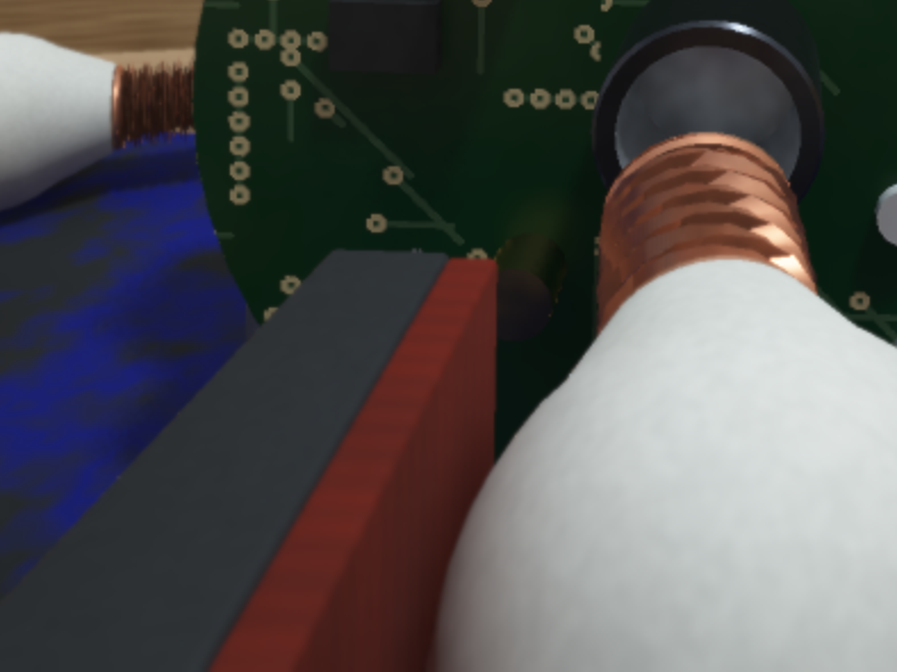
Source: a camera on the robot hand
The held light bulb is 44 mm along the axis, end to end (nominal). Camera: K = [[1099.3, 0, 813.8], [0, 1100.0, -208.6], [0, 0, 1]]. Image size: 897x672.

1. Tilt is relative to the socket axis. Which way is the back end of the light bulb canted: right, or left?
It's canted right.
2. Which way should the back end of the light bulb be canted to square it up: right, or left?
It should be canted left.
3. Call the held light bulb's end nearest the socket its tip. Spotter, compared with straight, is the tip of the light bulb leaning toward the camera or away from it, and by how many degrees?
Toward the camera, 8°
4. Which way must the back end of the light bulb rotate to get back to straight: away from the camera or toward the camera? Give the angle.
Toward the camera, 8°
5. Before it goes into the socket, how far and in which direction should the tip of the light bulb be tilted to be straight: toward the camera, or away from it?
8° away from the camera
